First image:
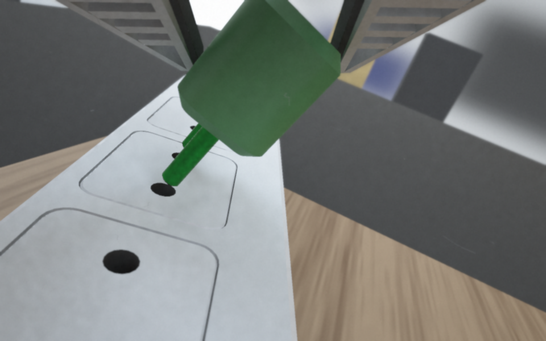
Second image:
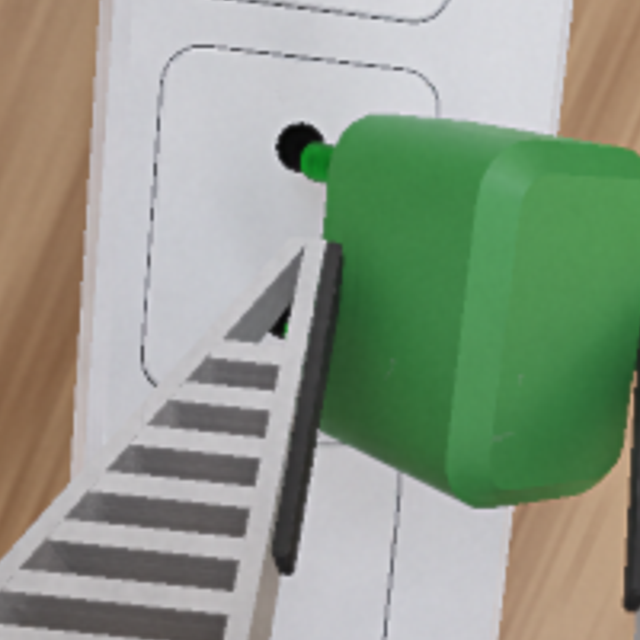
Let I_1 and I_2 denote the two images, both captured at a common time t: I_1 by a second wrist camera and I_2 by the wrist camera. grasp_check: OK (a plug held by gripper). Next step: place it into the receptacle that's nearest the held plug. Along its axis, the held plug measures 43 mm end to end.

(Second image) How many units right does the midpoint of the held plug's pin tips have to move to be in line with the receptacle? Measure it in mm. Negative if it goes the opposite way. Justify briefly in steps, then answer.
Tip at (306, 247), receptacle at (293, 232)
Gap along the axis ≈ 3.5 mm
Pushed straight in, it lands at (300, 242)
Its miss has a component of 6.8 px right
Scale that way ≈ 8.85 px/mm
Offset = 6.8 / 8.85 = 0.8 mm
Final answer: -0.8
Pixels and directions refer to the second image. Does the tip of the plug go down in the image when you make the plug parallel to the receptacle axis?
Yes
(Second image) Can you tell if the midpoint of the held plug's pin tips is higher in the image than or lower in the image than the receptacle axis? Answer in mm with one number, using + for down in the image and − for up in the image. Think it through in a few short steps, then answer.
Tip at (306, 247), receptacle at (293, 232)
Gap along the axis ≈ 3.5 mm
Pushed straight in, it lands at (300, 242)
Its miss has a component of 10.8 px down in the image
Scale that way ≈ 8.81 px/mm
Offset = 10.8 / 8.81 = 1.2 mm
Final answer: 1.2
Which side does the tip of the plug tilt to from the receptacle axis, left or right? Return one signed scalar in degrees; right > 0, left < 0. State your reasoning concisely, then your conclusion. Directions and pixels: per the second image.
Tip at (306, 247)
30 mm back along its center line: (478, 302)
If it were straight, that would be at (369, 294)
The difference has a component of 115.1 px right
At about 10.49 px/mm, that's 115.1 / 10.49 = 11.0 mm
Its back end leans asin(11.0 / 30) = 22° that way, so its tip points left
Final answer: -22
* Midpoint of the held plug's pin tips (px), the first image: (179, 162)
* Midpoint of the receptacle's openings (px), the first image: (173, 171)
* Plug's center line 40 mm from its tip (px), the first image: (292, 32)
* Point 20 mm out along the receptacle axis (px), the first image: (194, 97)
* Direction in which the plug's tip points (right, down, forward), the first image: [-0.67, 0.67, 0.32]
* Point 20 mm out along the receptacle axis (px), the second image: (329, 258)
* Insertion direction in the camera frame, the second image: [-0.33, -0.19, 0.93]
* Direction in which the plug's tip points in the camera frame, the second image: [-0.65, -0.21, 0.73]
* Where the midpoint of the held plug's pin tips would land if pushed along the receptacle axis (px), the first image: (176, 174)
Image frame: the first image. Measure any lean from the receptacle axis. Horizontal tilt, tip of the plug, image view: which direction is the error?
Left
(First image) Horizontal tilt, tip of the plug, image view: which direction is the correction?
Right
